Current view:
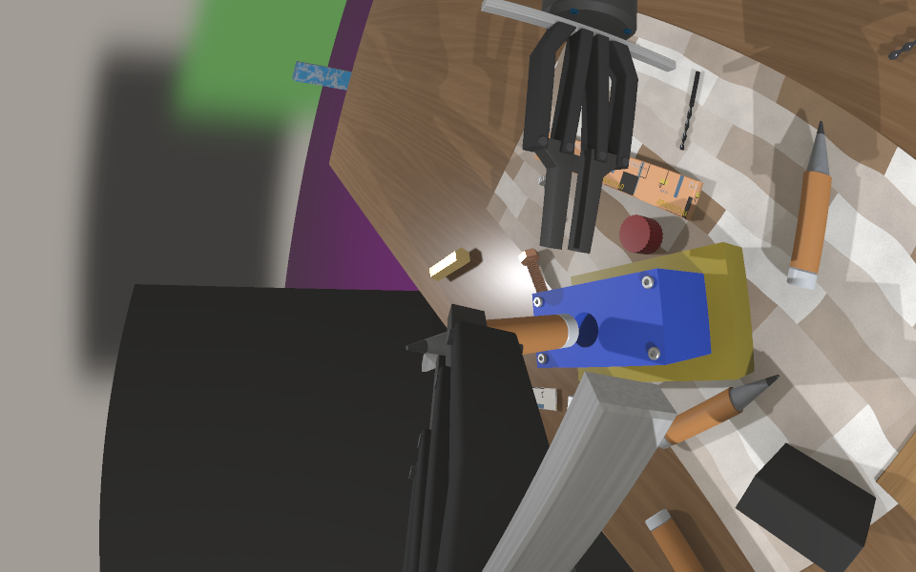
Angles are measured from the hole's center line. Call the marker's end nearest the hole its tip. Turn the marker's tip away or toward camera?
toward
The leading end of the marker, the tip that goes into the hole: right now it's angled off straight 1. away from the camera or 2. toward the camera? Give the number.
1
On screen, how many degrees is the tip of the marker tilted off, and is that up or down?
2.2°, up
